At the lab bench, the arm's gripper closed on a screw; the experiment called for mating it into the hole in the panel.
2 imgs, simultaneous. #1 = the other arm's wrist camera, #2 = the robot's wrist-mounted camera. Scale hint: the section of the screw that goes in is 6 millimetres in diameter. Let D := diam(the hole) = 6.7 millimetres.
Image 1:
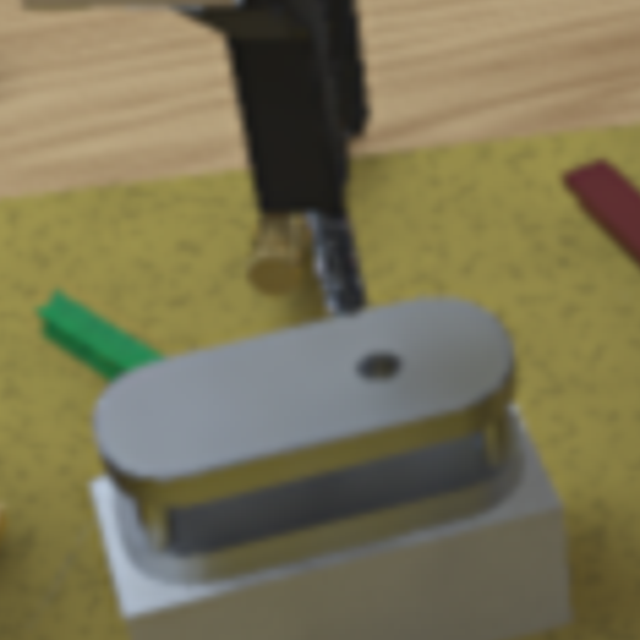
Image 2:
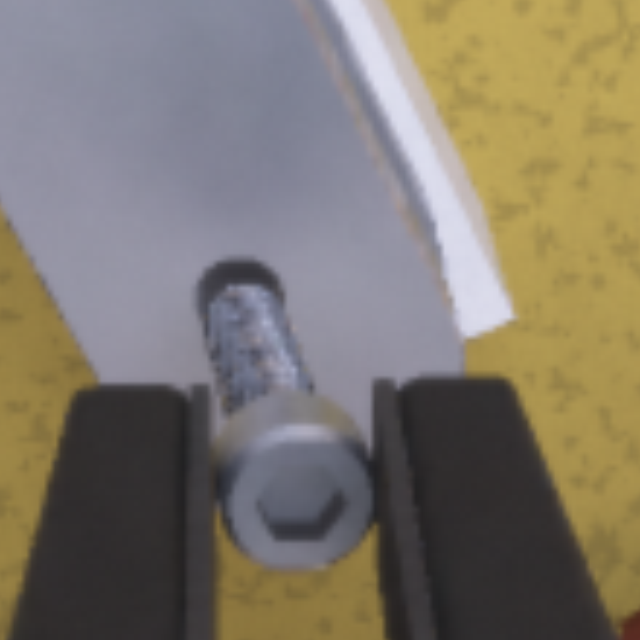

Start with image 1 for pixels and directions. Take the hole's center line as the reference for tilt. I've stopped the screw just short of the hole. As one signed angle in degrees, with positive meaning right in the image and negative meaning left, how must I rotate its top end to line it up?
3.5°

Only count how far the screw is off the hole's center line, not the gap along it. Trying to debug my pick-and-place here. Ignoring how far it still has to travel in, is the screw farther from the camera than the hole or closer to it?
Farther

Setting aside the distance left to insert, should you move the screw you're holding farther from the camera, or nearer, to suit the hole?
Nearer

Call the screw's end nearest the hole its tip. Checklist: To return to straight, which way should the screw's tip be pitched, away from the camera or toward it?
The tip should be pitched 7.2° away from the camera.

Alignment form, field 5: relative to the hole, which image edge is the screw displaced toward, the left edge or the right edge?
Left edge

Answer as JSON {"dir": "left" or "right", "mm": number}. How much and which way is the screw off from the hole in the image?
{"dir": "left", "mm": 3}

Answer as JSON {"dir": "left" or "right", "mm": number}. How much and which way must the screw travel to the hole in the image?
{"dir": "right", "mm": 3}
